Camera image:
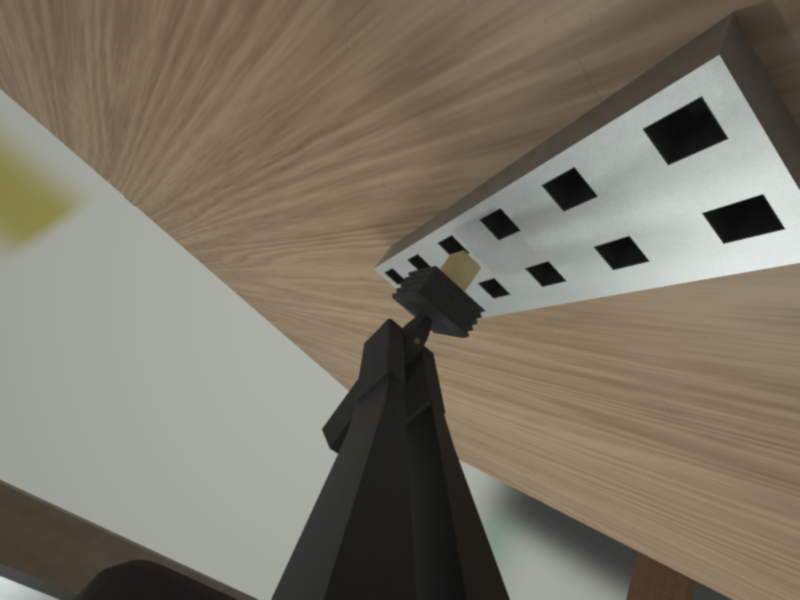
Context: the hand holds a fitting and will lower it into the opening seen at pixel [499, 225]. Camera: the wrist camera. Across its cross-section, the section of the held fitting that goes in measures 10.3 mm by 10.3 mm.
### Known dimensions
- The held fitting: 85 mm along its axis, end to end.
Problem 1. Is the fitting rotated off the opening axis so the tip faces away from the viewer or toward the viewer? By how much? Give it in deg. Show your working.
If it were straight, the fitting would be seen about 55° from end-on
It's seen about 65° from end-on
Its rear end leans 65 - 55 = 10° away from the viewer, so its tip points toward the viewer
So: toward, 10°

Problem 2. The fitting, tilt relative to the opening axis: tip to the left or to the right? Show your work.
Tip at [466, 260]
50 mm back along its center line: [394, 361]
If it were straight, that would be at [401, 360]
The difference has a component of 6.0 px to the left
At about 2.78 px/mm, that's 6.0 / 2.78 = 2.2 mm
Its rear end leans asin(2.2 / 50) = 3° that way, so its tip points to the right
So: right

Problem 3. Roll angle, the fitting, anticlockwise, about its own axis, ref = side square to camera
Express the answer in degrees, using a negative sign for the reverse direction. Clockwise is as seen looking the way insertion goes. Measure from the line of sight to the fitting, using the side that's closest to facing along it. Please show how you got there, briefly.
Across its tip, its midline runs from [457, 252] to [474, 268]
Square to the camera, that would run from [455, 253] to [476, 267]
So it's rolled about 21° clockwise
So: -21

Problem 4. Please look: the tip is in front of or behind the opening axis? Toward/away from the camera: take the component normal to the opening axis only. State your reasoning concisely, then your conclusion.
Tip at [466, 260], opening at [499, 225]
Gap along the axis ≈ 14.5 mm
Pushed straight in, it lands at [481, 236]
Its miss has a component of 18.9 px away from the viewer
Scale that way ≈ 1.68 px/mm
Offset = 18.9 / 1.68 = 11.2 mm
So: behind

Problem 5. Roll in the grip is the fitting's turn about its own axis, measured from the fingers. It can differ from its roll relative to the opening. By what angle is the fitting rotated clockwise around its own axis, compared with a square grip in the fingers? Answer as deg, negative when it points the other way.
0

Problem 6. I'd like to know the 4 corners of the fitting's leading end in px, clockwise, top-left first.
[451, 253], [463, 250], [481, 266], [467, 269]

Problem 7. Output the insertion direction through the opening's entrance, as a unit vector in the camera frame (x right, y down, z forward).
[0.53, -0.75, 0.41]

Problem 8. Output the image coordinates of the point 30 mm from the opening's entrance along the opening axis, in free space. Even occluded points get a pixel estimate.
[465, 280]
